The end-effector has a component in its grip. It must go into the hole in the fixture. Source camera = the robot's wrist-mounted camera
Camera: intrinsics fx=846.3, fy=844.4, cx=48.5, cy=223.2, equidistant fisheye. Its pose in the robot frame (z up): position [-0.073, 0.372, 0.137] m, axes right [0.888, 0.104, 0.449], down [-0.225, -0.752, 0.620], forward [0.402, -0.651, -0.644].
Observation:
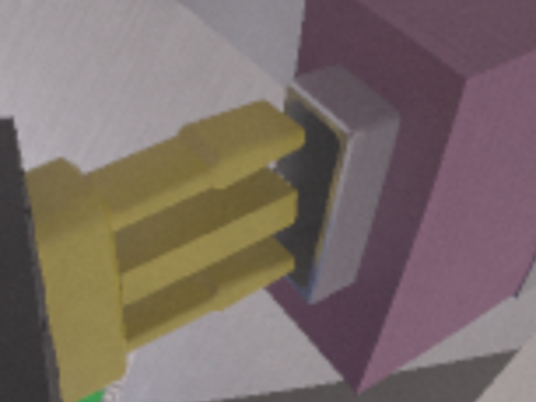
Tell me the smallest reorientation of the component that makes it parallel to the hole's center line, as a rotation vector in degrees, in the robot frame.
[0, 0, -2]
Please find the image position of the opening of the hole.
(299, 200)
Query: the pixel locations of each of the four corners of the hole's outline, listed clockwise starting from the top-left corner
(291, 94), (342, 137), (305, 294), (265, 250)
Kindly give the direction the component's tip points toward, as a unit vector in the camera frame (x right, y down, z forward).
[0.89, -0.39, 0.25]
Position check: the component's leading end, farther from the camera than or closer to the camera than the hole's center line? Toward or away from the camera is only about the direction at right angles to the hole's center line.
Farther
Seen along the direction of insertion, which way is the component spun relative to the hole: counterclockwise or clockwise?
It's spun counterclockwise.
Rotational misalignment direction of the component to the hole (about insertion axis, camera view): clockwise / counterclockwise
counterclockwise
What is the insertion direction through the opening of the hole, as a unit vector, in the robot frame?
[0.98, 0.18, 0.00]
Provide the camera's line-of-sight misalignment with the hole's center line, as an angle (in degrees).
58
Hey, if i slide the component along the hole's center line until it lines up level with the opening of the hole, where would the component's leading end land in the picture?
(283, 186)
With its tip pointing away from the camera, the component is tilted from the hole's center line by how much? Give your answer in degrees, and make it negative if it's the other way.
-2
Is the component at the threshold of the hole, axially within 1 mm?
Yes
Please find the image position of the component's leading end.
(279, 188)
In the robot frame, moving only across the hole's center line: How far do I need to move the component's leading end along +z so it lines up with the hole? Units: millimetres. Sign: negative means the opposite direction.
3
